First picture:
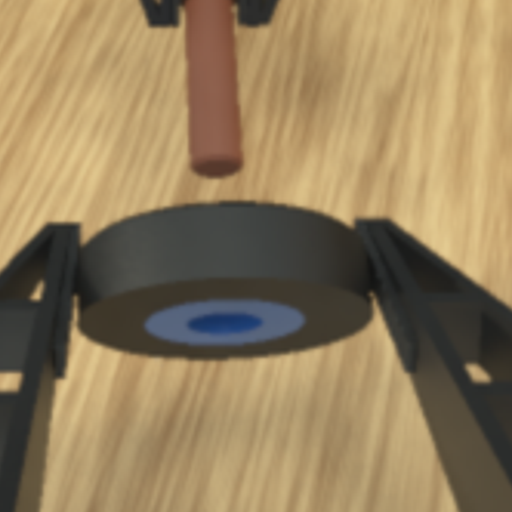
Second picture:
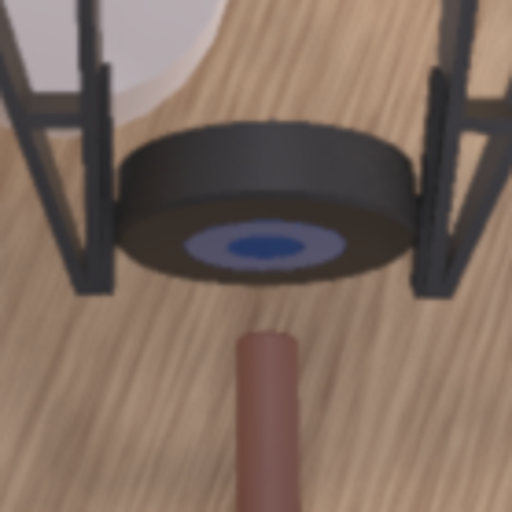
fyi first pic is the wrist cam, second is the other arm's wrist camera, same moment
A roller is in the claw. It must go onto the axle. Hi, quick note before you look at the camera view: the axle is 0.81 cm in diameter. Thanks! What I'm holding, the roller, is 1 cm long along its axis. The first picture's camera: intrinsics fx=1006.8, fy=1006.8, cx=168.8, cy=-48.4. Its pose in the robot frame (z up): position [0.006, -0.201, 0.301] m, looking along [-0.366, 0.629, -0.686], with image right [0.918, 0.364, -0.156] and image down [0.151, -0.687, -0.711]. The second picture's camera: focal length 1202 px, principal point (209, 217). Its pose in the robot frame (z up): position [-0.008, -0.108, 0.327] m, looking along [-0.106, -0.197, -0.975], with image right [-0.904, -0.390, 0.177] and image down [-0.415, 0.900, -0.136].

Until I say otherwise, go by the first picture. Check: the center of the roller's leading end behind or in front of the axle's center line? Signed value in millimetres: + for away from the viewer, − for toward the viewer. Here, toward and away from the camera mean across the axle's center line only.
0.3
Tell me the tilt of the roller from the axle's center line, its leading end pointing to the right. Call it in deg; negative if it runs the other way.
0
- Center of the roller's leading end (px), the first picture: (221, 252)
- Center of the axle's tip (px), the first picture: (216, 169)
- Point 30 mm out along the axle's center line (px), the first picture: (227, 384)
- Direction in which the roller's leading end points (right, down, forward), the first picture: [-0.02, -0.82, 0.58]
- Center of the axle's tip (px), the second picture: (266, 337)
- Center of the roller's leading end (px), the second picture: (265, 247)
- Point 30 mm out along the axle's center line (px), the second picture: (264, 125)
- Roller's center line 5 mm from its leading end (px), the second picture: (265, 212)
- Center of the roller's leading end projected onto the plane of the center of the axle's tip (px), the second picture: (266, 338)
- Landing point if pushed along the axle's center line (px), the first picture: (217, 170)
